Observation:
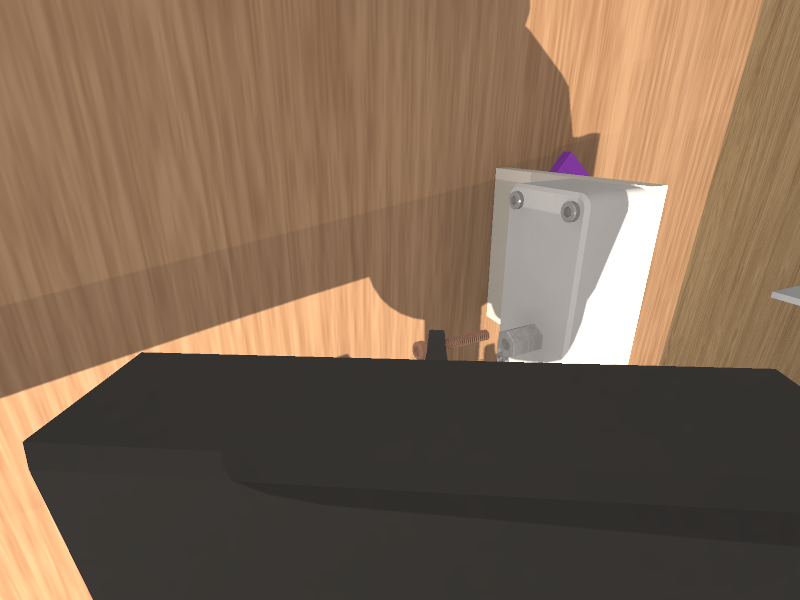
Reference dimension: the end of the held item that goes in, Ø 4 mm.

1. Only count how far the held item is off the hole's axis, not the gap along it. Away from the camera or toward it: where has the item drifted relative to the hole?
Away from it
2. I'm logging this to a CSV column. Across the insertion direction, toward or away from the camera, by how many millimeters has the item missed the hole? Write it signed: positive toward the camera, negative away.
-7.8
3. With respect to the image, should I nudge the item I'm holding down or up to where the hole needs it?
down
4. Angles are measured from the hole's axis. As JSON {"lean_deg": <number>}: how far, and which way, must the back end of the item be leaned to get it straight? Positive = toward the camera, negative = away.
{"lean_deg": -8}
